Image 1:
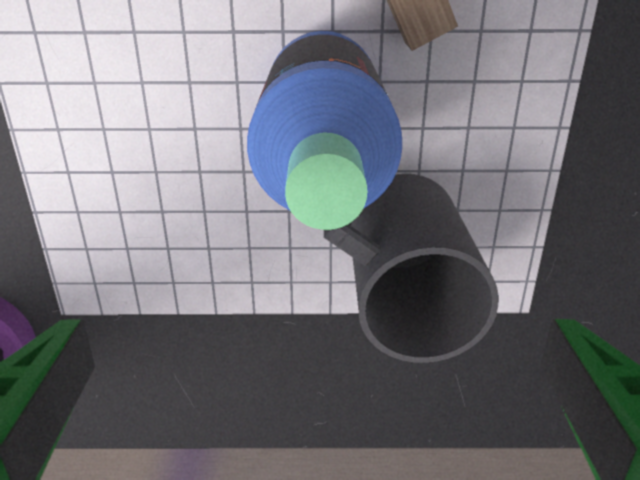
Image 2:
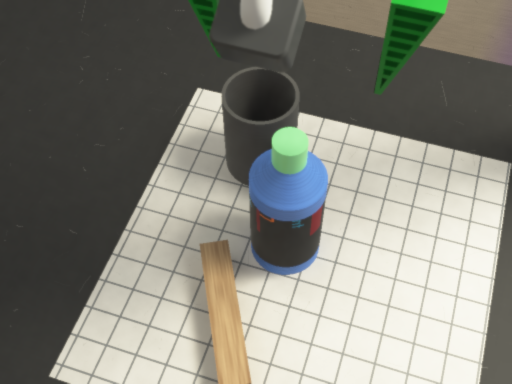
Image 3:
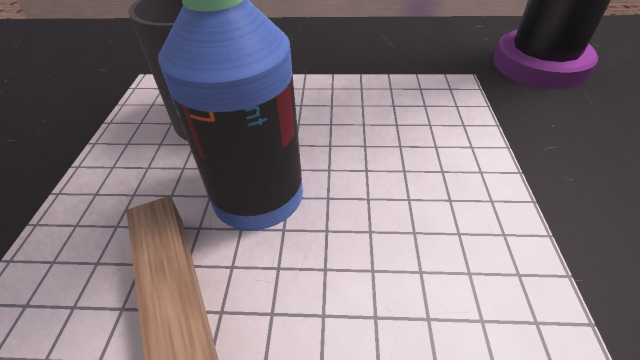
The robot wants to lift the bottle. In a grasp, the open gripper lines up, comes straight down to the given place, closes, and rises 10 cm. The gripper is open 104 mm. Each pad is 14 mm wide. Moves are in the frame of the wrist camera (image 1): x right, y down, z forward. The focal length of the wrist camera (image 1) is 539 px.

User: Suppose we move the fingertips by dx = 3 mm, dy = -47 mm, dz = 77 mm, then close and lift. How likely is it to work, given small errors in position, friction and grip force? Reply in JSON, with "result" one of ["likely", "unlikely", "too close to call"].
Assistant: {"result": "likely"}

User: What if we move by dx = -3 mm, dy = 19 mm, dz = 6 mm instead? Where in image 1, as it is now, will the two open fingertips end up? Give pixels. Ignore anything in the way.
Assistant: (90, 419) and (524, 418)

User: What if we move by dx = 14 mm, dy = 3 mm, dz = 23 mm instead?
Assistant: (178, 338) and (562, 337)

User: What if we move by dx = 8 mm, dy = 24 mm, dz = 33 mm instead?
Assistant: (166, 406) and (526, 405)

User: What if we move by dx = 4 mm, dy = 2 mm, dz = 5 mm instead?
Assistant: (117, 348) and (553, 348)
